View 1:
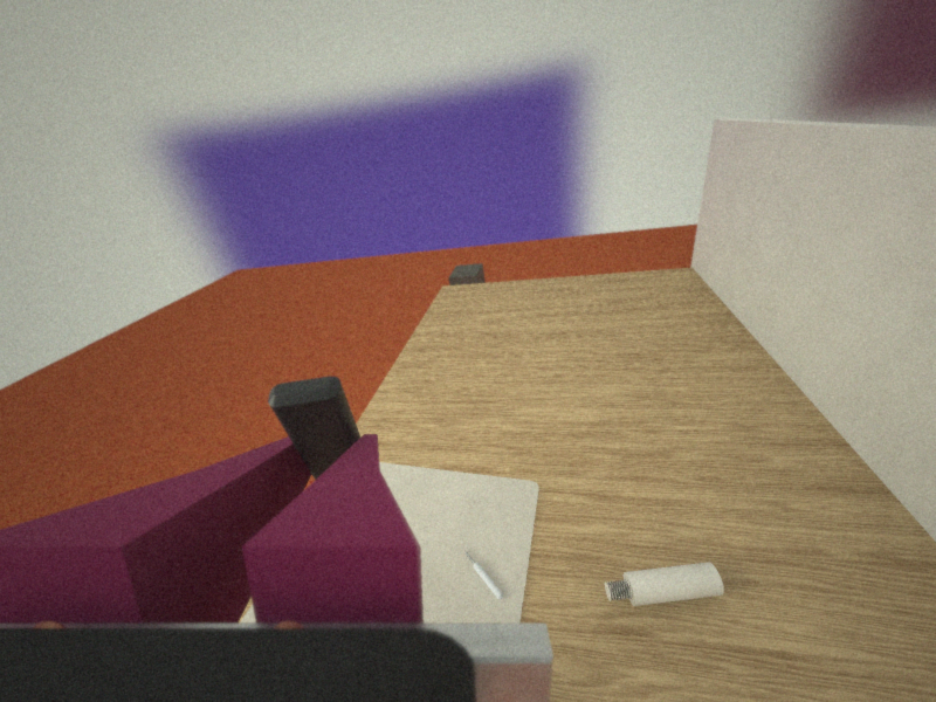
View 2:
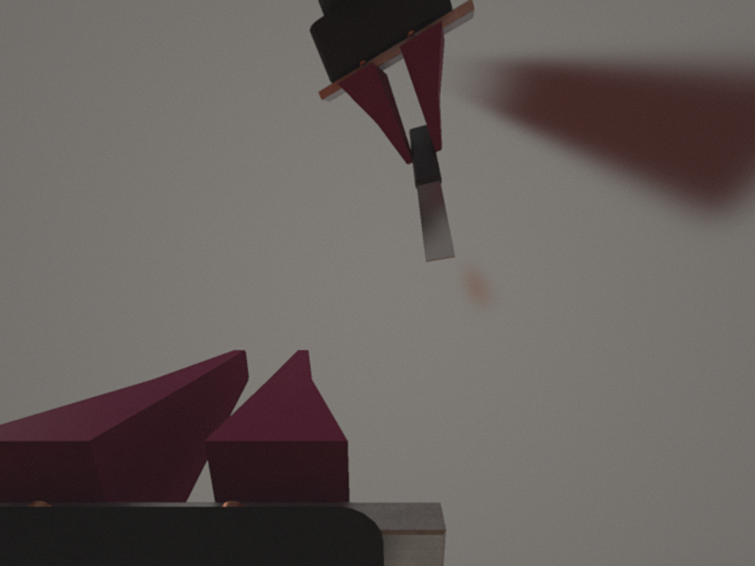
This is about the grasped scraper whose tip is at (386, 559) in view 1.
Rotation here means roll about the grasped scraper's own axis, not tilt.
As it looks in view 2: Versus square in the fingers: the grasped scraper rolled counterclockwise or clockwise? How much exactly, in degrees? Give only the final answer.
Clockwise, 12°

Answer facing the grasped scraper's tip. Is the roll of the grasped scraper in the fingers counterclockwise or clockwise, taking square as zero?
Clockwise

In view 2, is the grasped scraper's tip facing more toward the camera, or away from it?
Toward
